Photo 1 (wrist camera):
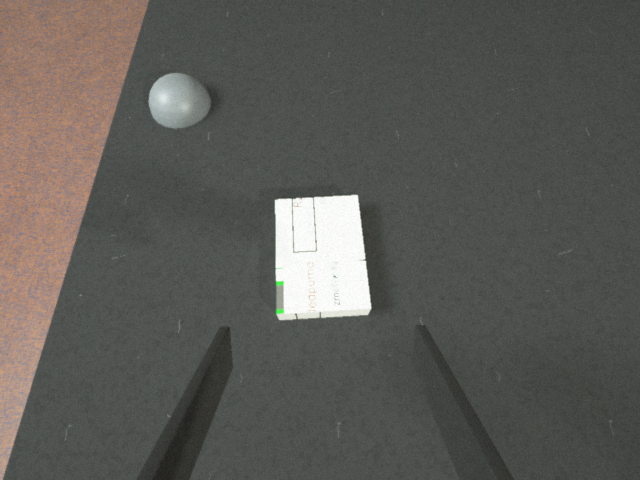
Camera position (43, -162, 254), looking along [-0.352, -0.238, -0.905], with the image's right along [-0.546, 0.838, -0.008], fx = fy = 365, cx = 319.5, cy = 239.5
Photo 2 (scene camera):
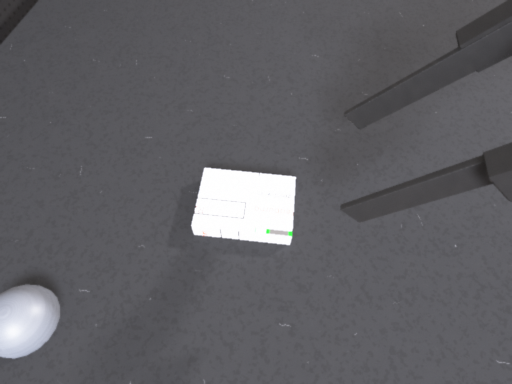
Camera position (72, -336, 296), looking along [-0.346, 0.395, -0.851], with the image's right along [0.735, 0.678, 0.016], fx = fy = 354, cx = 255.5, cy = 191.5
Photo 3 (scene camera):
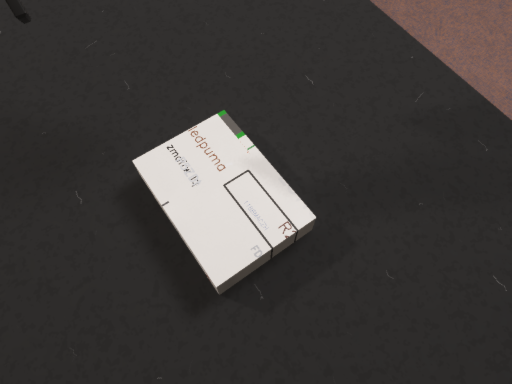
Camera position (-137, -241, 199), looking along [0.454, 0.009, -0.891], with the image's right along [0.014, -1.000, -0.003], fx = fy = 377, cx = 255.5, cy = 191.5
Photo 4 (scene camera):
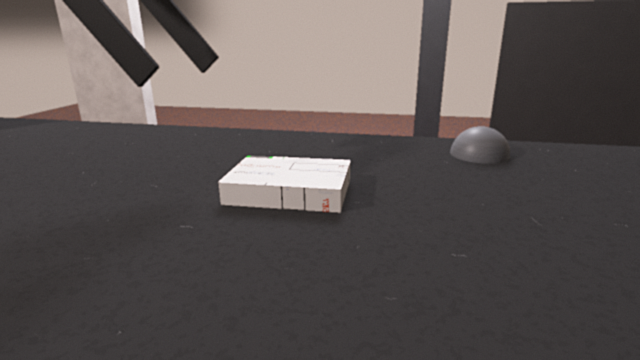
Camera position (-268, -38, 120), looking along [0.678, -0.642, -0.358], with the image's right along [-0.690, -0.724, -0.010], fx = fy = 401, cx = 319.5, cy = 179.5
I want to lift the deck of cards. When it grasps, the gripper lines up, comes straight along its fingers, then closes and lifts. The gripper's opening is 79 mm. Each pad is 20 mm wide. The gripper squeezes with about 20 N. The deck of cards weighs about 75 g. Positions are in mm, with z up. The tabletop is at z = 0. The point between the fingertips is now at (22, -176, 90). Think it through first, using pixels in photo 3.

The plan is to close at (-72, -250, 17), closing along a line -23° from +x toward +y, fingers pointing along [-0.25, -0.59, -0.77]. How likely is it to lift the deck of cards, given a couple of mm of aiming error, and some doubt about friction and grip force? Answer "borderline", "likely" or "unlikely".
Open fingertips: (244, 314) and (304, 178)
Their height above the table: 17 mm
Way in: clear.
The fingers overlap it by 9 mm from their tips.
They meet a corner or a slope.
That's too steep for friction to hold.
Answer: unlikely
